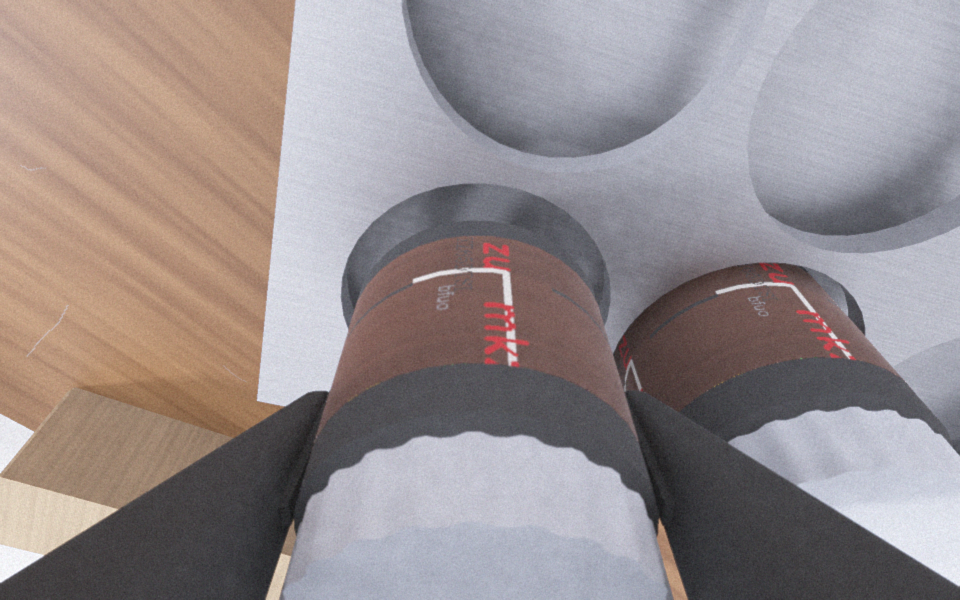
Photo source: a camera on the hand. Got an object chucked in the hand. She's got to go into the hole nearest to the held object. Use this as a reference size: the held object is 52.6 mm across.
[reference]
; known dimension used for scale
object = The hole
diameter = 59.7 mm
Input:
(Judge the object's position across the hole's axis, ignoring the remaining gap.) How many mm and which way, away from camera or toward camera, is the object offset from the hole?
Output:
2 mm away from the camera.
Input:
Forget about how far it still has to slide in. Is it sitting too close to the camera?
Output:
No
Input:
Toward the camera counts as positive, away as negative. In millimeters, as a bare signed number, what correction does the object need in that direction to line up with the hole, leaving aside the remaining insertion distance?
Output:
2
